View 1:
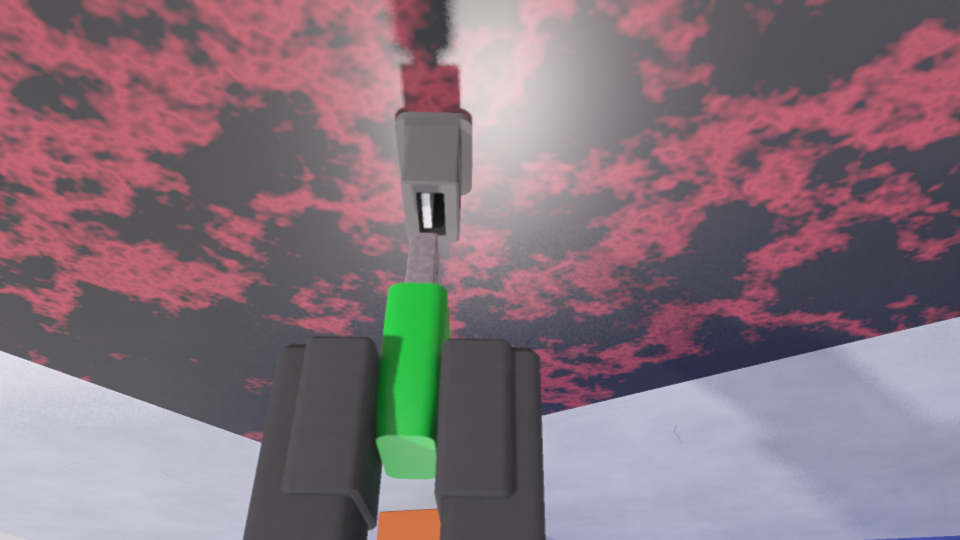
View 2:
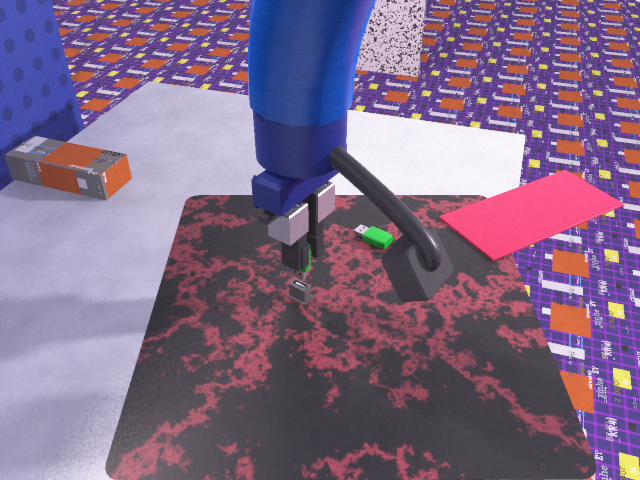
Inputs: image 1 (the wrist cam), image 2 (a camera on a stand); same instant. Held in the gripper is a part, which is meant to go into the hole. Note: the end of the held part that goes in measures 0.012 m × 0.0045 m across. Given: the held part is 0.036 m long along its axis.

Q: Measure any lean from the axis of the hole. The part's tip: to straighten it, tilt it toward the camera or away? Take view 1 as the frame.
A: Toward, by 4°.
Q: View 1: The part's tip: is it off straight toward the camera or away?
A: Away, by 4°.
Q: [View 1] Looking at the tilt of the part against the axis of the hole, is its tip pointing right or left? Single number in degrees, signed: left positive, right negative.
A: 0
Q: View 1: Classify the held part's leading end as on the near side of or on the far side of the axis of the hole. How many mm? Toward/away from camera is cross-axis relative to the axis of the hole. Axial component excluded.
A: far side, 1.1 mm
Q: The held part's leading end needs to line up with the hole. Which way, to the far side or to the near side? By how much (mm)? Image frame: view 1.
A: near side, 1.1 mm
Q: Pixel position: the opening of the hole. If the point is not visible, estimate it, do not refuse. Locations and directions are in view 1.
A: [431, 214]
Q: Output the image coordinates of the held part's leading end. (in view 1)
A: [426, 254]
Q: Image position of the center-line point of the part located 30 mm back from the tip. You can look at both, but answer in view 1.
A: [412, 417]
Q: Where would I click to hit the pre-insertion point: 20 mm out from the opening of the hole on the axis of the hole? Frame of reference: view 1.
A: [424, 314]
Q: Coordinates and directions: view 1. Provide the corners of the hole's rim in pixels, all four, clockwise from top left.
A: [415, 192], [444, 192], [446, 235], [419, 235]
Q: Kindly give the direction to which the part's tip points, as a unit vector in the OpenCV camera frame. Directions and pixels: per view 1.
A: [0.02, -0.80, 0.61]
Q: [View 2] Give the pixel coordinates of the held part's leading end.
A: [298, 276]
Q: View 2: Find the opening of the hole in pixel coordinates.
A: [299, 284]
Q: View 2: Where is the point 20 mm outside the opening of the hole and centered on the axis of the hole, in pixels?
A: [299, 266]
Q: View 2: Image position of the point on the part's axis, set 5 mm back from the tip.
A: [299, 272]
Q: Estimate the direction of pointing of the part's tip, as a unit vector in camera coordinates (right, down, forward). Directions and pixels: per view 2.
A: [-0.06, 0.76, 0.64]
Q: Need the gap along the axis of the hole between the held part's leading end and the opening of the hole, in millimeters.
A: 7.8 mm
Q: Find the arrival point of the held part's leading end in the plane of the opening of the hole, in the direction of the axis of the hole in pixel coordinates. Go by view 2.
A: [299, 283]
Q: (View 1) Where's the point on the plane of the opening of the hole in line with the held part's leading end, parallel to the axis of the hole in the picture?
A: [428, 218]
